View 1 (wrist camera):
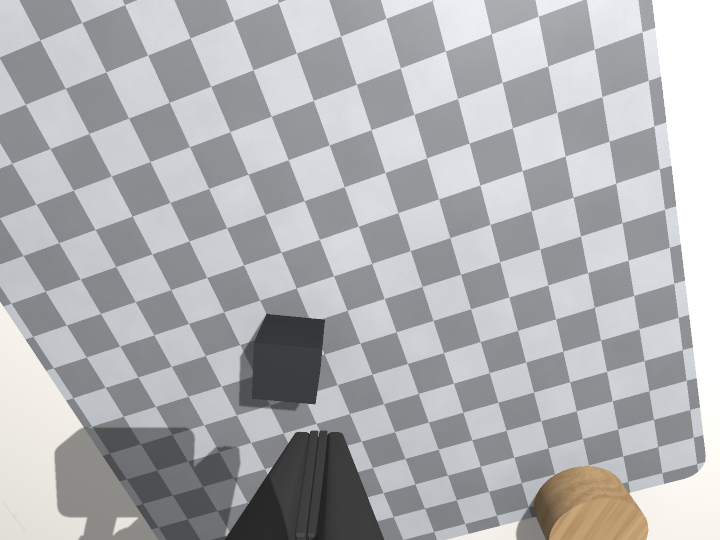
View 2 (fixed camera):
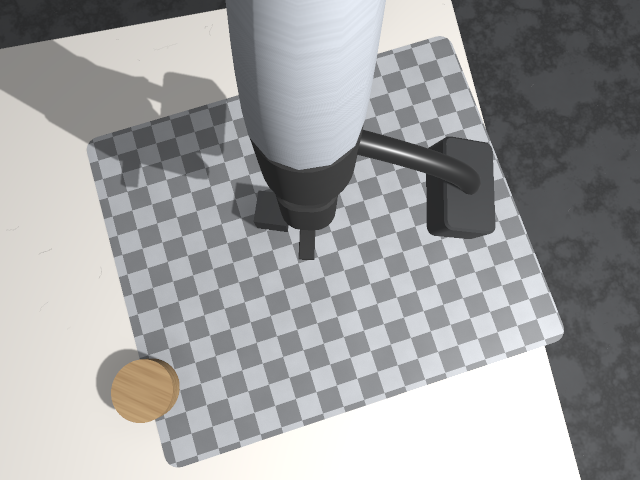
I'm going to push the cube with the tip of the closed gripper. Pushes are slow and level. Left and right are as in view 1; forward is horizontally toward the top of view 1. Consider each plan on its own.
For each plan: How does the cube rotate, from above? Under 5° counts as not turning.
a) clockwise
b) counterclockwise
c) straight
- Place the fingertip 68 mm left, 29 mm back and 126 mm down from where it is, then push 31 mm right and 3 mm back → a
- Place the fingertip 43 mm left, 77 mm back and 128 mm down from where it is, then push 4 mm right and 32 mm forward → a
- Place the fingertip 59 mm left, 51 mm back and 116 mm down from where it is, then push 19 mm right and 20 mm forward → a
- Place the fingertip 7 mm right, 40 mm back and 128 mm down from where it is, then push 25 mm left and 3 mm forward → b
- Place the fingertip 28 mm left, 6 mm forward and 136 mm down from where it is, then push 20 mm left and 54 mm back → b
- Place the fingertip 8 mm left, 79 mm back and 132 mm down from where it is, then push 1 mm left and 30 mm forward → b
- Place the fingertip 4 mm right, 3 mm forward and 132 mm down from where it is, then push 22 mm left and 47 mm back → a
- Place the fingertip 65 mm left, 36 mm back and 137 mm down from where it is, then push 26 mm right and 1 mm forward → a
